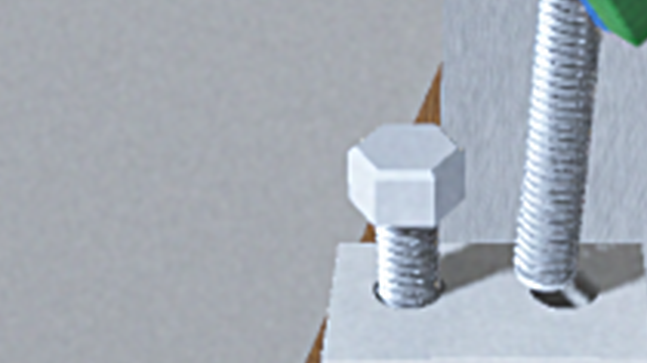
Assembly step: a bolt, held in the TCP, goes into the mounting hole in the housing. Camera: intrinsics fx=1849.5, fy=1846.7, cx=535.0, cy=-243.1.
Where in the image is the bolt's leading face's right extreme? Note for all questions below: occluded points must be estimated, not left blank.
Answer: [576, 274]
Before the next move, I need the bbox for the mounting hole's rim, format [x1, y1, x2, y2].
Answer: [529, 266, 600, 309]
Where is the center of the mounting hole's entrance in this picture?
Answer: [565, 287]
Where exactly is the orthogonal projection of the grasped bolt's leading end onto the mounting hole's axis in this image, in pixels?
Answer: [565, 266]
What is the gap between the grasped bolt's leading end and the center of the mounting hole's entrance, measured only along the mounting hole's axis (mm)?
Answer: 2.4
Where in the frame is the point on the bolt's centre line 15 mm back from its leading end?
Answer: [558, 136]
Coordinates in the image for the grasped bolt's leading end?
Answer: [545, 272]
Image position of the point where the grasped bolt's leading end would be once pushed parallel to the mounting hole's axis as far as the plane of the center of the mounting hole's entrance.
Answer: [545, 293]
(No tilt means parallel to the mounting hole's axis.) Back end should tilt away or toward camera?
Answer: away
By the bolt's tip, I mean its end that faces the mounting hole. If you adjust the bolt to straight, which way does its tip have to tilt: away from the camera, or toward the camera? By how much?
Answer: Toward the camera, 2.3 degrees
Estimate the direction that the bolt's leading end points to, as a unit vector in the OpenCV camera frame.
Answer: [-0.08, 0.93, 0.37]
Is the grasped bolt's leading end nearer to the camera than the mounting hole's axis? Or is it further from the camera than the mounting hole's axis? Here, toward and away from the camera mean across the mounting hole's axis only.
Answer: Nearer
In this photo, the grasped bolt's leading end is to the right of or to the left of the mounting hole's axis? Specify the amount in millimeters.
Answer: 1.9 mm left
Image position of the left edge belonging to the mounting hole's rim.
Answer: [529, 287]
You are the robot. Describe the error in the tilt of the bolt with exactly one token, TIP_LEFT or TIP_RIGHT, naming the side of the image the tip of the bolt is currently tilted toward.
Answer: TIP_LEFT
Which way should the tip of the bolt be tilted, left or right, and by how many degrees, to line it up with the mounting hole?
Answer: Right, 4.2 degrees
